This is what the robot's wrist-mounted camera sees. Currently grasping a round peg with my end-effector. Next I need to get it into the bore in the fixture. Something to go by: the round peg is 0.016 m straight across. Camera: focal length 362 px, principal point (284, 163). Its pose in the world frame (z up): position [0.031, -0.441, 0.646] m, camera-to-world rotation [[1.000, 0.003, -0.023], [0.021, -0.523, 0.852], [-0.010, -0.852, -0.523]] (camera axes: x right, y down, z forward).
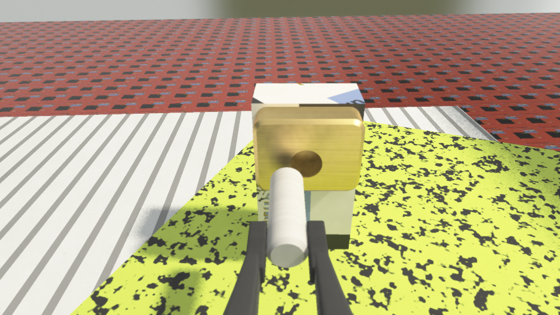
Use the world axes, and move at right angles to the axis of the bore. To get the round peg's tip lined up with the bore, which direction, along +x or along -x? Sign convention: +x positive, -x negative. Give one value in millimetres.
9.8
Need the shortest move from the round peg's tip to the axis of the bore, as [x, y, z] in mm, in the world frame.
[9.8, 0.0, 3.6]
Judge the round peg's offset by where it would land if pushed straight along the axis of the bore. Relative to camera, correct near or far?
Near
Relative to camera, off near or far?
Far
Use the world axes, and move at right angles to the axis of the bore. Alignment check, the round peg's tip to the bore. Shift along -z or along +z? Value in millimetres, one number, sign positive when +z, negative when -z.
3.6
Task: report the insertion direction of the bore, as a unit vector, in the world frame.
[0.00, 1.00, 0.00]
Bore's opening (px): (306, 164)
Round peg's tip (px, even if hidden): (286, 179)
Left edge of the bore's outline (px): (290, 164)
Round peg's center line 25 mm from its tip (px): (286, 211)
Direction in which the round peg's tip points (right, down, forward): [0.00, -0.52, 0.85]
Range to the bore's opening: 18.3 cm
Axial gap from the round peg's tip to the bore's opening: 8.3 mm
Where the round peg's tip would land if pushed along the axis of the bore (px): (286, 170)
